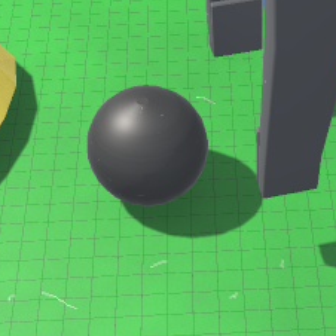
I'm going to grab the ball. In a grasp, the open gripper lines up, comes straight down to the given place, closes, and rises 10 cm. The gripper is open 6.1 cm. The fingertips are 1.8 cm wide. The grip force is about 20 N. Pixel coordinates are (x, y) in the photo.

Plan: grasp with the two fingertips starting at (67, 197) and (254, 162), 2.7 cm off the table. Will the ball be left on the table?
Yes
